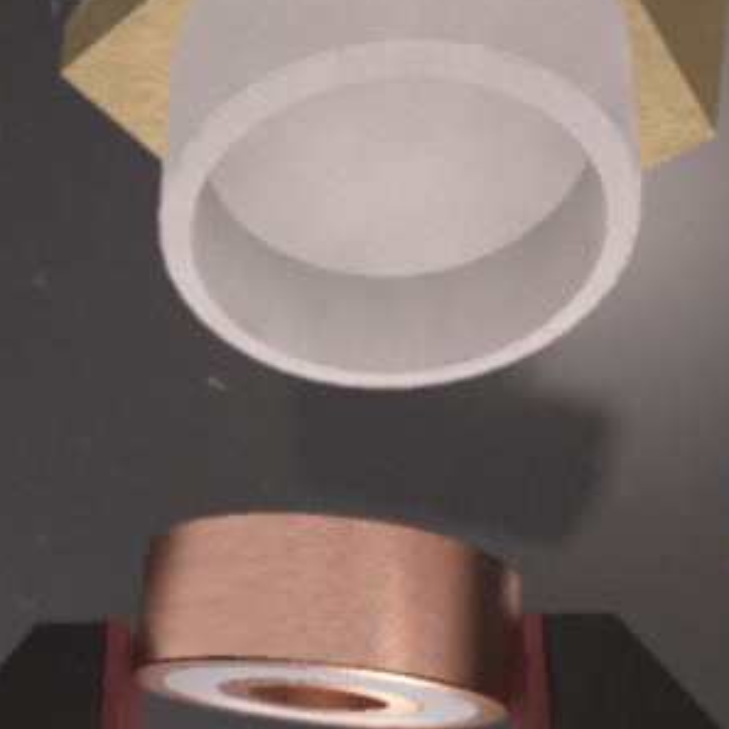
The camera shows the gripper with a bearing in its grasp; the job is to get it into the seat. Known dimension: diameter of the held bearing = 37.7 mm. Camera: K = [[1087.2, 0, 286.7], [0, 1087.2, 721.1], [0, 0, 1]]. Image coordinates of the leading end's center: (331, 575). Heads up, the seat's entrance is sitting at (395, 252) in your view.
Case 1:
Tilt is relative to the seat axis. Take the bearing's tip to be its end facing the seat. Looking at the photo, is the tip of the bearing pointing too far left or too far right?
It's pointing too far right.

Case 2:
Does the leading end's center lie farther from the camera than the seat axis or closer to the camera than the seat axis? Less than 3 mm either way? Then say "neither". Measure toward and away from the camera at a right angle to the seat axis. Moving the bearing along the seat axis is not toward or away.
Farther

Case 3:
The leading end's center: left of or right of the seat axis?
Left

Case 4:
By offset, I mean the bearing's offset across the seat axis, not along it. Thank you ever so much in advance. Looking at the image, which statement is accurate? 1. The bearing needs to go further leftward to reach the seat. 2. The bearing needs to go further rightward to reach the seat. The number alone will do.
2

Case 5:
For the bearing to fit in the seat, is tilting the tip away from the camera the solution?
Yes

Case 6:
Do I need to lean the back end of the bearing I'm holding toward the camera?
Yes.
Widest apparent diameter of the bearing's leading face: 373 px
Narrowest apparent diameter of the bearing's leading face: 100 px
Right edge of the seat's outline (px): (603, 248)
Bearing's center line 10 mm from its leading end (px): (321, 672)
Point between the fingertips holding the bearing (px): (323, 637)
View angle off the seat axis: 50°
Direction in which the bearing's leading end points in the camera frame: [0.10, -0.99, 0.13]
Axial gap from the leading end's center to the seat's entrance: 25 mm
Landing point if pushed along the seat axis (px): (335, 366)
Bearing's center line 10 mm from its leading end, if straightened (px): (329, 668)
